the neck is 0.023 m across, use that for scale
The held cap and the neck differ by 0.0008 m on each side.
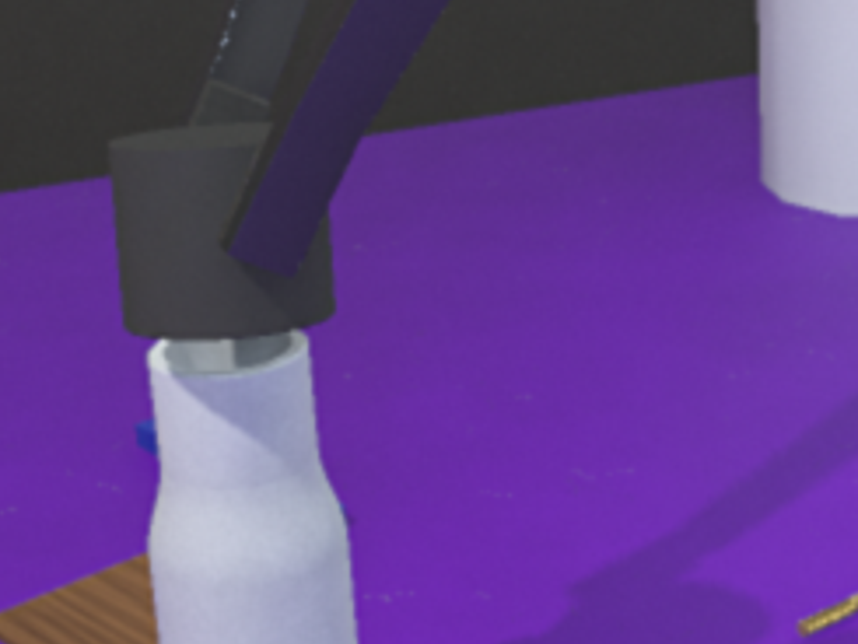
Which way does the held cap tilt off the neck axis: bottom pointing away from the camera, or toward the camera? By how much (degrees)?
Toward, 9 deg

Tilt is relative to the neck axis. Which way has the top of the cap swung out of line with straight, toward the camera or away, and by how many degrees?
Away from the camera, 9°

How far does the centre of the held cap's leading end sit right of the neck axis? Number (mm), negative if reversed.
0.7

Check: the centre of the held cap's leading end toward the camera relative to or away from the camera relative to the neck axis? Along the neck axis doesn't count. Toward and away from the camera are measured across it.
Toward

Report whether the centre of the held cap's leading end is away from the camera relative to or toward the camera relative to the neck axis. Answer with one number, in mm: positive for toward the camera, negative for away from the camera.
13.3

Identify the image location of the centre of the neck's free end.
(227, 346)

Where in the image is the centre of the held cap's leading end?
(229, 319)

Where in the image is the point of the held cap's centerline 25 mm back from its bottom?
(216, 139)

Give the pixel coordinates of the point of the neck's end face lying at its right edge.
(303, 338)

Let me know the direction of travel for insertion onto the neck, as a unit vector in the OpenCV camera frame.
[0.09, 0.94, 0.32]

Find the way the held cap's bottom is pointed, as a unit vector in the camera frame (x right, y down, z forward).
[0.07, 0.98, 0.16]

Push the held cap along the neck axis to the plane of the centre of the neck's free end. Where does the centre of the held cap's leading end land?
(235, 379)

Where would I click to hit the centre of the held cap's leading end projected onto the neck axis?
(221, 288)

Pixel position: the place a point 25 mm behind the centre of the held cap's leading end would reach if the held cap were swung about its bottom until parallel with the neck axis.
(211, 145)
